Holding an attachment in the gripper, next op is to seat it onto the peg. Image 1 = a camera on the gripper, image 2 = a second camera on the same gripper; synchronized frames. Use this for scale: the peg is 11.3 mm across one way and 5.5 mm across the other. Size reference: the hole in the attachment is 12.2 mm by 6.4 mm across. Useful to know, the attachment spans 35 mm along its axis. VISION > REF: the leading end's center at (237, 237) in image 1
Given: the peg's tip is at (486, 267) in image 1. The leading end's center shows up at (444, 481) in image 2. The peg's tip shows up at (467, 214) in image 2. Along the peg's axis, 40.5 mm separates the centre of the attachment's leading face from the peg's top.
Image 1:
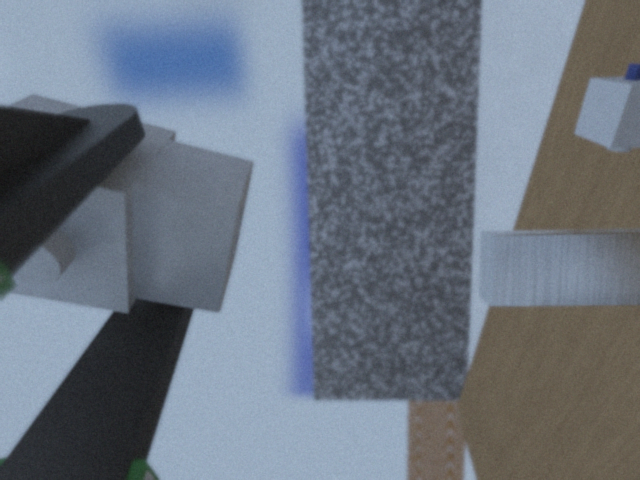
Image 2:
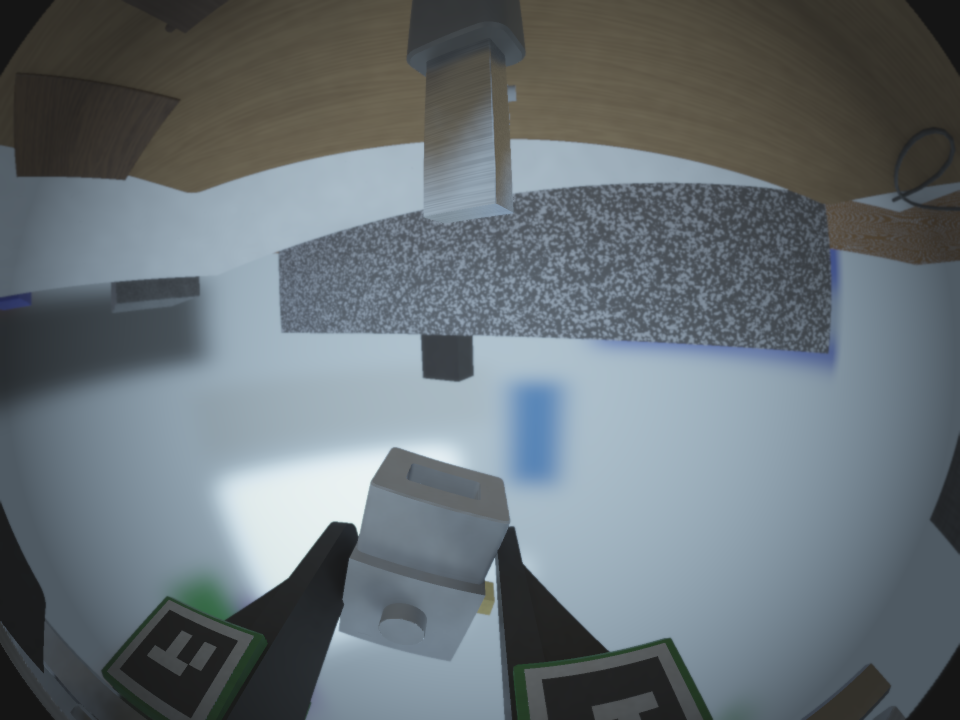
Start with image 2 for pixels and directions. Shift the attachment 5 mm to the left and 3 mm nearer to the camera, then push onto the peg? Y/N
No. That move goes the wrong way. Tilt the attachment's tail end 19 degrees to the right, pivoting on its leading end. Turn it 29 degrees anticlockwise, as seen from its tail end. Move the attachment 5 mm to the right and 3 mm nearer to the camera. Then slide it straight on.
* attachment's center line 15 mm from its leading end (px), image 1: (142, 216)
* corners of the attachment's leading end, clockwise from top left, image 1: (254, 158), (235, 255), (219, 316), (239, 209)
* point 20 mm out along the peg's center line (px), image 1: (362, 269)
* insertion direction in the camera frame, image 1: [1.00, -0.02, -0.05]
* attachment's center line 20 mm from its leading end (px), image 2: (417, 567)
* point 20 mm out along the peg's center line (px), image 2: (471, 358)
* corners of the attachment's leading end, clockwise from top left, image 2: (392, 444), (503, 477), (512, 523), (368, 482)
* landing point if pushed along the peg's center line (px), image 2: (434, 220)
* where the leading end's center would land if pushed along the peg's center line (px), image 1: (487, 232)
